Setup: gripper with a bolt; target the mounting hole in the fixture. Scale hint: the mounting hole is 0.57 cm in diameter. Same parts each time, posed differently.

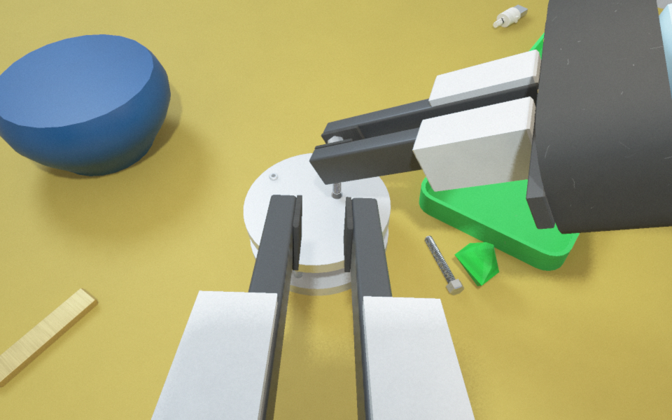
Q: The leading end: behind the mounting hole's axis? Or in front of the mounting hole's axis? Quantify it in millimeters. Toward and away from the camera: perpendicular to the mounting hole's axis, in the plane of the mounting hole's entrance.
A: 0.0 mm
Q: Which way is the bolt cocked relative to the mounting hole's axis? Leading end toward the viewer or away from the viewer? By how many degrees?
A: 0 degrees
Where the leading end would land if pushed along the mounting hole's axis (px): (337, 194)
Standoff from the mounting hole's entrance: 3.0 mm

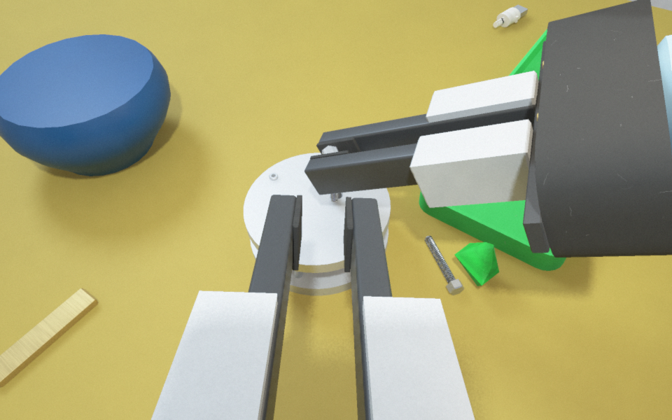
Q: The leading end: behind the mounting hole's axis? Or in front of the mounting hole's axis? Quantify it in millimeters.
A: 3.2 mm in front
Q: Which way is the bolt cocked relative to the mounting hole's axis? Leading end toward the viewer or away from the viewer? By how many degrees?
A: 2 degrees away
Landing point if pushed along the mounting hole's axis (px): (334, 199)
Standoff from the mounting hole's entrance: 0.2 mm

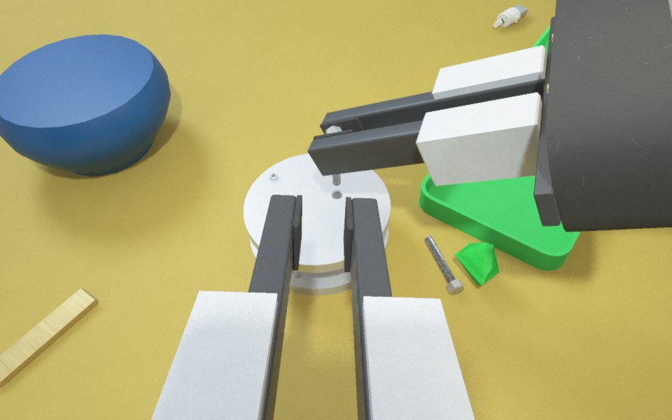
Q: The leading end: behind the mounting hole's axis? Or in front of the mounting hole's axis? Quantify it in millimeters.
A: 0.0 mm
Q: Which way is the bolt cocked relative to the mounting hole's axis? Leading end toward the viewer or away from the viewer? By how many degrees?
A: 0 degrees
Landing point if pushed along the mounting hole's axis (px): (337, 194)
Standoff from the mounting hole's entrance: 9.6 mm

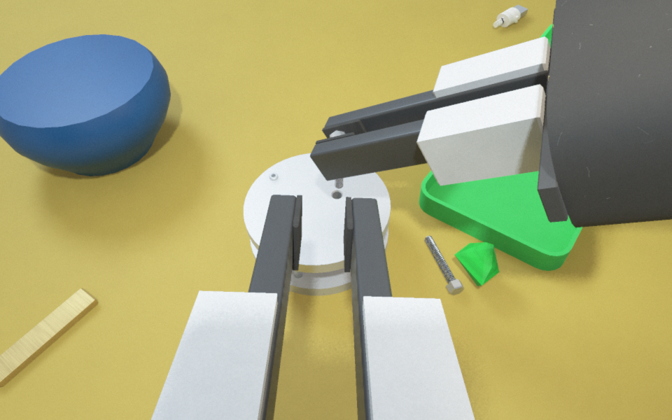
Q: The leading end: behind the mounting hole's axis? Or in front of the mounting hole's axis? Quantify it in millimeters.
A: 2.6 mm in front
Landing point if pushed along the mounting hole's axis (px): (339, 198)
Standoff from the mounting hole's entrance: 10.3 mm

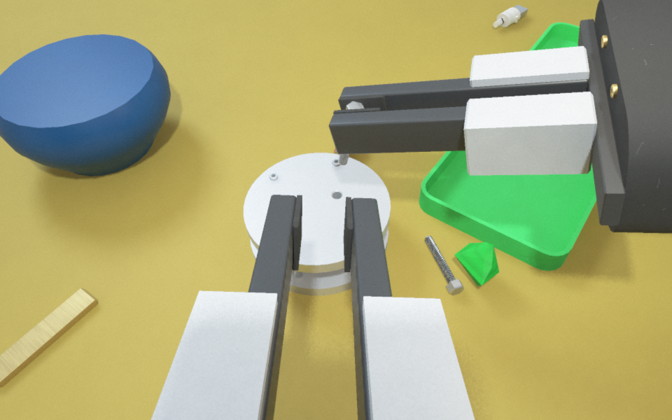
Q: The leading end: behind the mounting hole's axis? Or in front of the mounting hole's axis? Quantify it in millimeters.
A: 2.3 mm in front
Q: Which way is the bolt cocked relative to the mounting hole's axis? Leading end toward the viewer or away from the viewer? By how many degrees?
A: 3 degrees away
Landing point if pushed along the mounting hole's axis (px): (343, 197)
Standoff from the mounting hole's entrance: 27.9 mm

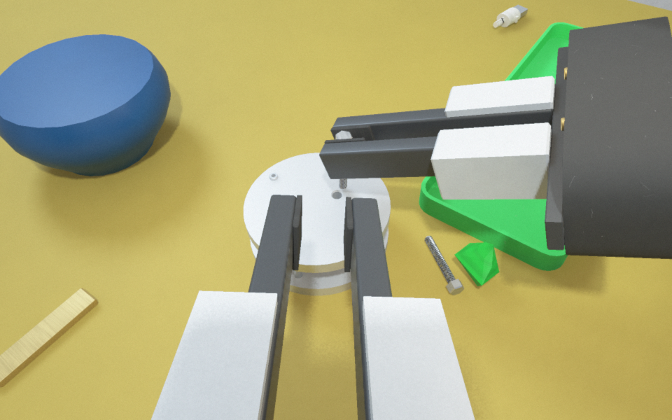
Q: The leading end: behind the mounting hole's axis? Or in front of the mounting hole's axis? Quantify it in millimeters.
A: 3.8 mm behind
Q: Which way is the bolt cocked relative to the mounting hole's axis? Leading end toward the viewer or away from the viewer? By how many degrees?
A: 1 degree toward
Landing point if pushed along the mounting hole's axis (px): (342, 189)
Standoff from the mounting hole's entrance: 2.5 mm

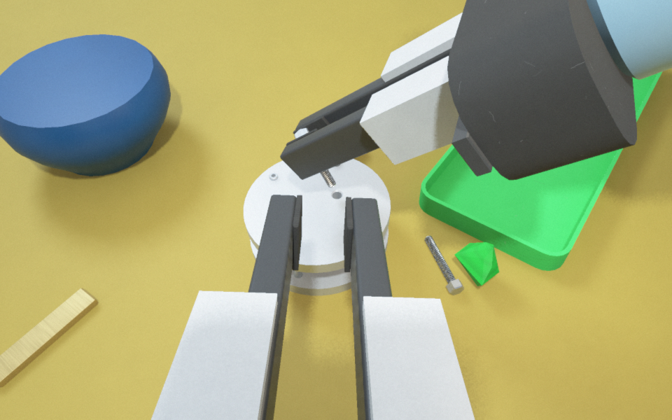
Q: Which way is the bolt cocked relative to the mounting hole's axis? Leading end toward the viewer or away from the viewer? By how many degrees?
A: 8 degrees toward
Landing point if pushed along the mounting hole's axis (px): (332, 194)
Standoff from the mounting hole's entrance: 8.2 mm

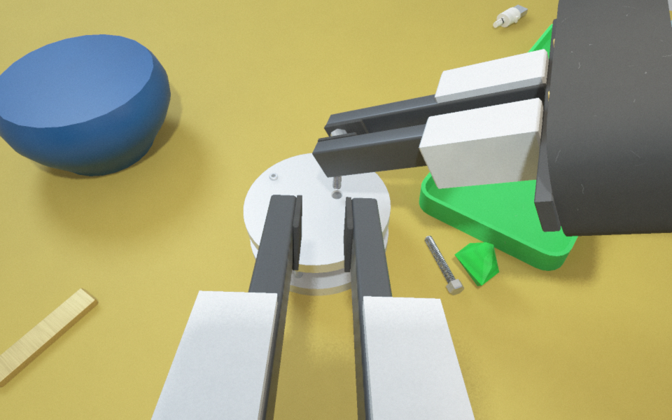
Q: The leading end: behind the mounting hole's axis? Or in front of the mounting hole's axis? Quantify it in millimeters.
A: 0.0 mm
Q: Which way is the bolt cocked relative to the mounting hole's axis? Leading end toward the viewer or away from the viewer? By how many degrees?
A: 3 degrees toward
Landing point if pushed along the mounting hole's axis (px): (337, 194)
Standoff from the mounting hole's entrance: 6.3 mm
